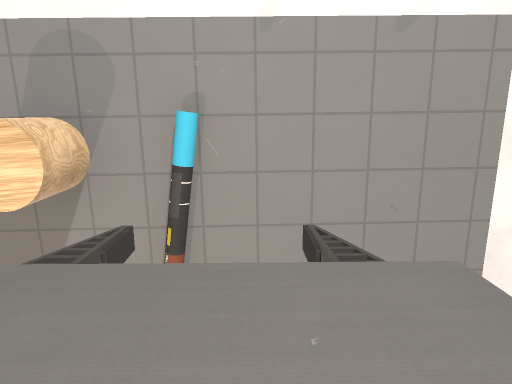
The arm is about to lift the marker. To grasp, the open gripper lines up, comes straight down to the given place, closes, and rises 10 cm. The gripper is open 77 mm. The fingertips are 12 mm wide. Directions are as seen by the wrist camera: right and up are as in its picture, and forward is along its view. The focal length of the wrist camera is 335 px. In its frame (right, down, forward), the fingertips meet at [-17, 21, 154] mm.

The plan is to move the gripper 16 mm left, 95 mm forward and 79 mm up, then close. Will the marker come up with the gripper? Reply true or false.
false
